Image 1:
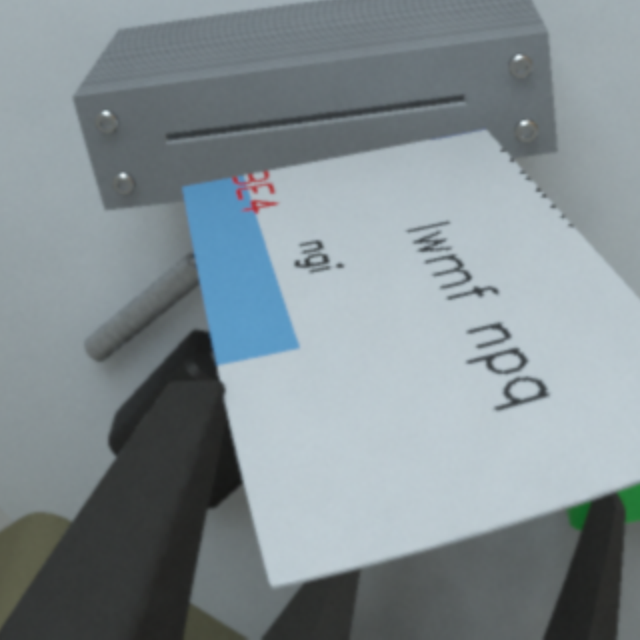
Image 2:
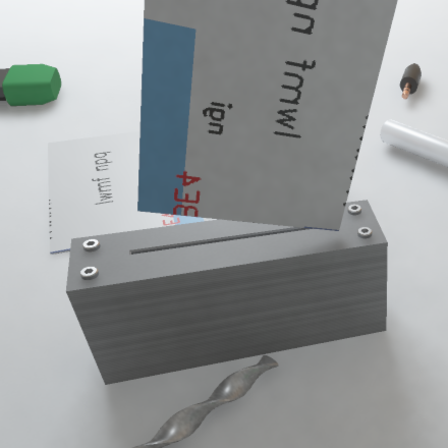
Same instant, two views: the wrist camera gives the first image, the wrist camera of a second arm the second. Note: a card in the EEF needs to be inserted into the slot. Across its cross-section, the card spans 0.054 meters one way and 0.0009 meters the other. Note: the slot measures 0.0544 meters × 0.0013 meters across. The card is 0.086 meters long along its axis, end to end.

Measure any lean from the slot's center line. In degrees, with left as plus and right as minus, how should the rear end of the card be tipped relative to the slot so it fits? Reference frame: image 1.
+14°

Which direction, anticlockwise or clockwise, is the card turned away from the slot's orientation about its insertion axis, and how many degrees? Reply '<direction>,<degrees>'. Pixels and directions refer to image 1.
clockwise,3

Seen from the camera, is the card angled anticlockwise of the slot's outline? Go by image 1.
No

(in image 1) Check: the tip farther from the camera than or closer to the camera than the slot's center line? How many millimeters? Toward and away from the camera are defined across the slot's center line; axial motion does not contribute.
farther, 3.3 mm

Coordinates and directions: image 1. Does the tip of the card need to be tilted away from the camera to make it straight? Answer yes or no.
no

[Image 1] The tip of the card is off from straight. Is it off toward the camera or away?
away
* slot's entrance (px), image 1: (312, 119)
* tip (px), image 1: (337, 159)
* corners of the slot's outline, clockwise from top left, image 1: (170, 135), (457, 97), (458, 103), (172, 141)
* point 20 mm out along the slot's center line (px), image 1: (306, 172)
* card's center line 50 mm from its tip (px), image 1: (425, 322)
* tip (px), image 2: (244, 221)
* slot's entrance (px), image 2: (231, 238)
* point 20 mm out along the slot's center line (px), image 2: (220, 177)
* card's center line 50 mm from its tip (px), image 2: (270, 43)
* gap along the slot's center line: 8.1 mm
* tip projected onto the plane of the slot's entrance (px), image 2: (247, 244)
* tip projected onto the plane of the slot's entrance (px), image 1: (338, 138)
